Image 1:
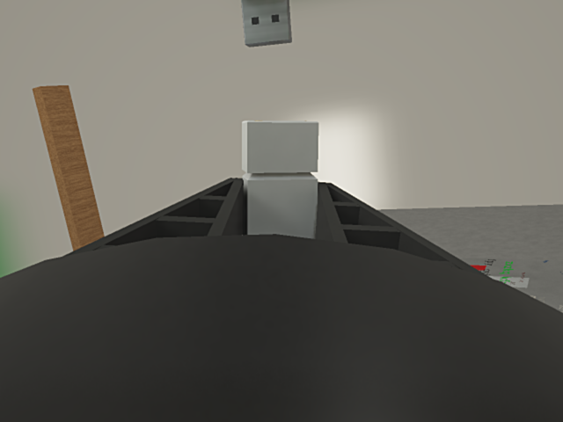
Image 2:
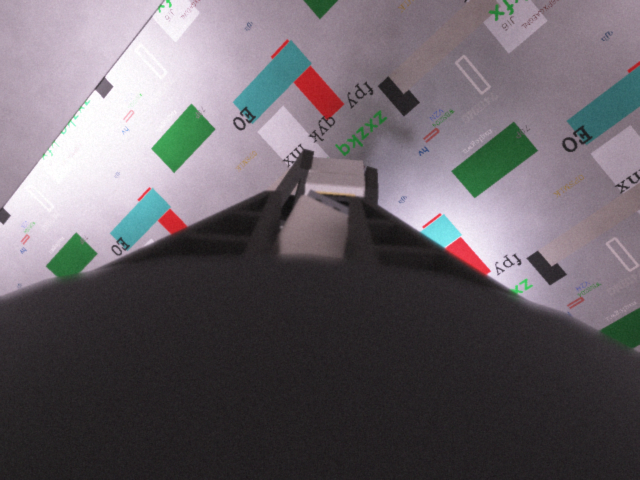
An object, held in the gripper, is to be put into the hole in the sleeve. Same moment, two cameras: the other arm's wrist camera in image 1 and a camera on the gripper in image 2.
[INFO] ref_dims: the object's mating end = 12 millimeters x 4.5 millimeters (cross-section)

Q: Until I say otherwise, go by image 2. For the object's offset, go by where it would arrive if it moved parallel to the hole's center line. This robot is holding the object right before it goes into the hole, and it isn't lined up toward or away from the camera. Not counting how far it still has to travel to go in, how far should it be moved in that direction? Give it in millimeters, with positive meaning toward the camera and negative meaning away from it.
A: -5.3 mm

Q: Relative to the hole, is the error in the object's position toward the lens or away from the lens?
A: Toward the lens

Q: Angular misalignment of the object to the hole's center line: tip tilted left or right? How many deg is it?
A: right, 5°

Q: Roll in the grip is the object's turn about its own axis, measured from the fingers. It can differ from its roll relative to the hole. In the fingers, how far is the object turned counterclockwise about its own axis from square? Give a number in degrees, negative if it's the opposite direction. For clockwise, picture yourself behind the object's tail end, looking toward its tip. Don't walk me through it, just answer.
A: -21

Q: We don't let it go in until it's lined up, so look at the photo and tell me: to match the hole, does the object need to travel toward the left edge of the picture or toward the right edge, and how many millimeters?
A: Toward the right edge, 2.0 mm

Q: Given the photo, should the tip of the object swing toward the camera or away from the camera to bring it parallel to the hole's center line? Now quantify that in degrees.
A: 0°

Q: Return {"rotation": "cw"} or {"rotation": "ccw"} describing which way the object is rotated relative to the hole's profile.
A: {"rotation": "cw"}

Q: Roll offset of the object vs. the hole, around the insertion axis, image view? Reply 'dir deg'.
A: cw 21

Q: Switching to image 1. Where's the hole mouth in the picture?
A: [279, 121]

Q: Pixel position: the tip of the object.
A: [268, 44]

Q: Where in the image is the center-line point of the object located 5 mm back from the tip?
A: [267, 24]

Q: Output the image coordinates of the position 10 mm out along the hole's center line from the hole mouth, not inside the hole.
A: [279, 81]

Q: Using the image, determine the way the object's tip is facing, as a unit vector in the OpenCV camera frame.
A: [0.08, 0.98, 0.18]

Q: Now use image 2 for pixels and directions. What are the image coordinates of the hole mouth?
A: [334, 201]

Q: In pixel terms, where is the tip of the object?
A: [326, 205]

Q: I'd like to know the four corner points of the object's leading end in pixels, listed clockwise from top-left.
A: [310, 188], [349, 208], [342, 221], [303, 202]

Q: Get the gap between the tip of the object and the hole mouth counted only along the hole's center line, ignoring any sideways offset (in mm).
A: 20.1 mm

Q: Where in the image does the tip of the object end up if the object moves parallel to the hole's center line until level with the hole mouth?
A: [329, 184]

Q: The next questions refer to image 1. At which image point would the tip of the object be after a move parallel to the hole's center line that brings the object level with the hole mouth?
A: [268, 121]

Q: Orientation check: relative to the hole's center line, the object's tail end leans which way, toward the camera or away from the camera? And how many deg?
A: toward, 1°

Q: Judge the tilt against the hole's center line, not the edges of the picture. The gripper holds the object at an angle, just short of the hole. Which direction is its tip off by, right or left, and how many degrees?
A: Right, 5 degrees
